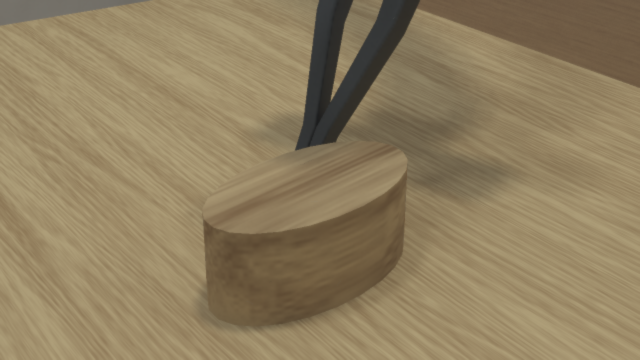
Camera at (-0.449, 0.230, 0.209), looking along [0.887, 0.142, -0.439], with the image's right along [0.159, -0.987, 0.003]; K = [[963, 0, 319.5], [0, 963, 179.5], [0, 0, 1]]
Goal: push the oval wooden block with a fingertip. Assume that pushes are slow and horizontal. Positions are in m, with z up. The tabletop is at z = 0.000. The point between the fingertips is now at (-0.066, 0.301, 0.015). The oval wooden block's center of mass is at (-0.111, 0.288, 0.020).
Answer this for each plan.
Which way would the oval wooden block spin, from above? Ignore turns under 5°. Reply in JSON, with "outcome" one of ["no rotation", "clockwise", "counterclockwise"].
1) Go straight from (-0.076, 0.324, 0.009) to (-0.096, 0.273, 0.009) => {"outcome": "clockwise"}
